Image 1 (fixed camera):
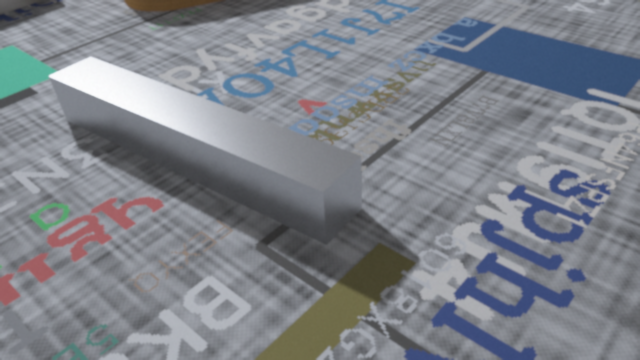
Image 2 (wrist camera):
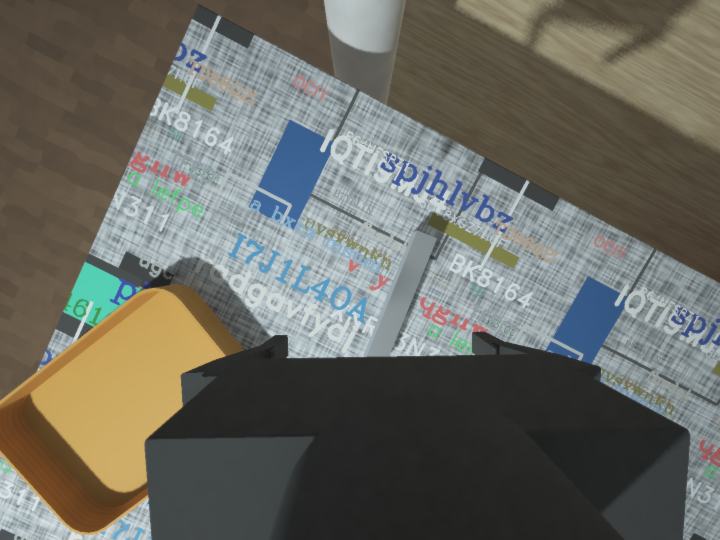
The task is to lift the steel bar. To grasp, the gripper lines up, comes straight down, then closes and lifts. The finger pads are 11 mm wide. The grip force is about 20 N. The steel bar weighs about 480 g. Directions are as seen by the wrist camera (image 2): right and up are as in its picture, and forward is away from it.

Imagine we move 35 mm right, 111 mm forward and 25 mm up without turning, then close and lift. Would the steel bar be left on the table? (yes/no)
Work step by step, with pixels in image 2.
Open fingertips: (356, 285) and (459, 283)
Their height above the table: 28 mm
Way in: clear.
Between the pads: nothing. They close 6 mm short of it.
Answer: yes
